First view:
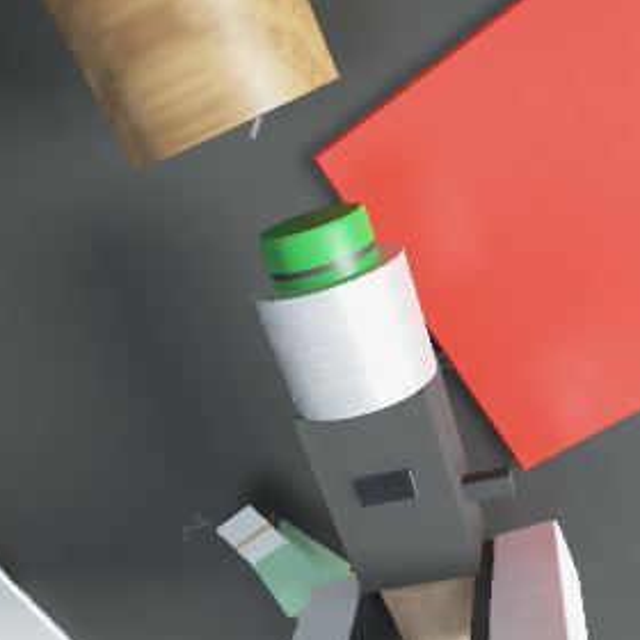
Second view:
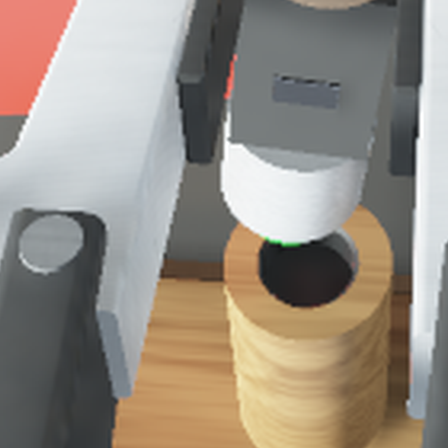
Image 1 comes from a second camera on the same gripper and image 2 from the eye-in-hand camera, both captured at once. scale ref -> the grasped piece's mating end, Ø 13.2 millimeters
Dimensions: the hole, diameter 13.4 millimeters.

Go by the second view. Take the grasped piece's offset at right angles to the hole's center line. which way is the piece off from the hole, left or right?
left
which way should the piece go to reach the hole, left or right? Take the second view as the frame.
right
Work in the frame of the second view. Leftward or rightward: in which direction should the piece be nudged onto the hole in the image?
Rightward
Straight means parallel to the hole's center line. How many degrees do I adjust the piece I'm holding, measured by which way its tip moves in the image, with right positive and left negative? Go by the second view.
7°
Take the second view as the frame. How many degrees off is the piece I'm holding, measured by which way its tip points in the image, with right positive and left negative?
-7°
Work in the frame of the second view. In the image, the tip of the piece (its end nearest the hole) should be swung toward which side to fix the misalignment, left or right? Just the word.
right
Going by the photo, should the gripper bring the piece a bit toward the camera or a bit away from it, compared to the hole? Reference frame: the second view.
A bit toward the camera, 1.6 mm.
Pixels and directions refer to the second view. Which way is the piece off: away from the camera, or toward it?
away
